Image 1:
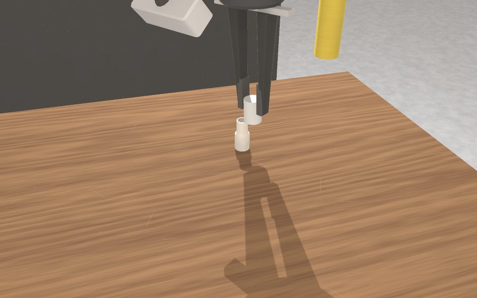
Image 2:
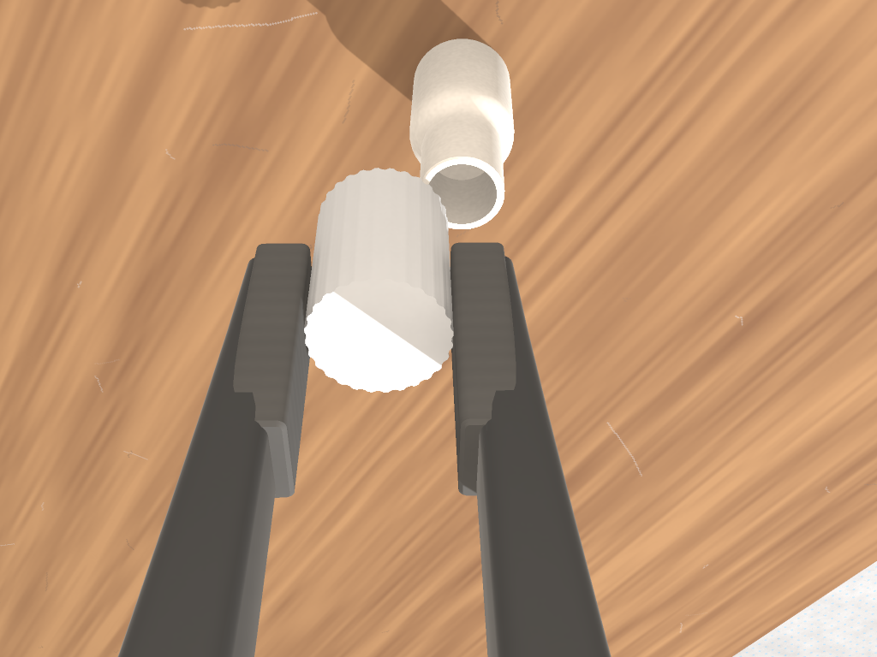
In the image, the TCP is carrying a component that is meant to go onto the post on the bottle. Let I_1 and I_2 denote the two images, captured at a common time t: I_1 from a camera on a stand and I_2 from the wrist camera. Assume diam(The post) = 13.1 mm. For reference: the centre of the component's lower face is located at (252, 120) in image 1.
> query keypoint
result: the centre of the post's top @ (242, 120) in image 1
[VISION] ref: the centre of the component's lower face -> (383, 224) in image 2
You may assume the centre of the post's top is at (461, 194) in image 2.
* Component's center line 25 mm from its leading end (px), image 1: (252, 100)
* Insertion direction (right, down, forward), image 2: [0.02, -0.64, 0.77]
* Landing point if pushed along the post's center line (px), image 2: (383, 216)
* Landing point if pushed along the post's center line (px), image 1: (252, 122)
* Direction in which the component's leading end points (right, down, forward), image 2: [-0.02, -0.64, 0.77]
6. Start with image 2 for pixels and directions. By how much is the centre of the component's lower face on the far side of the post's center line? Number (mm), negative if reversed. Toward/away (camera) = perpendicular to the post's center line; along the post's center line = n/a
4.8
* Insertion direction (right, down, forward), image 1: [-0.01, 0.83, 0.55]
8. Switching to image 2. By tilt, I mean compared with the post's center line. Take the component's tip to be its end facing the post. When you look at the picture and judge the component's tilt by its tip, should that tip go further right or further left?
The tip should go further right.
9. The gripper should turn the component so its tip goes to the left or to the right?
So the tip goes to the right.
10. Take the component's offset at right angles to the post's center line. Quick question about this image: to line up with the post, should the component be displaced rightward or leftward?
It should be displaced rightward.
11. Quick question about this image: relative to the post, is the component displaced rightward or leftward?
It's displaced leftward.
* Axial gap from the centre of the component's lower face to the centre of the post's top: 2.1 mm
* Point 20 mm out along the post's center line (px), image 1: (242, 104)
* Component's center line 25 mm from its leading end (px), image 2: (379, 327)
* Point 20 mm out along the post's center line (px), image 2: (461, 272)
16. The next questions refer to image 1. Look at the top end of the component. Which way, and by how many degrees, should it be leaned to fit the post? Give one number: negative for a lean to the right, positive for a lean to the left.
-1.7°
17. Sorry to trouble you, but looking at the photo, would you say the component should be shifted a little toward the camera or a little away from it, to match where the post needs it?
away
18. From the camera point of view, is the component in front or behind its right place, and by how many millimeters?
In front, 4.6 mm
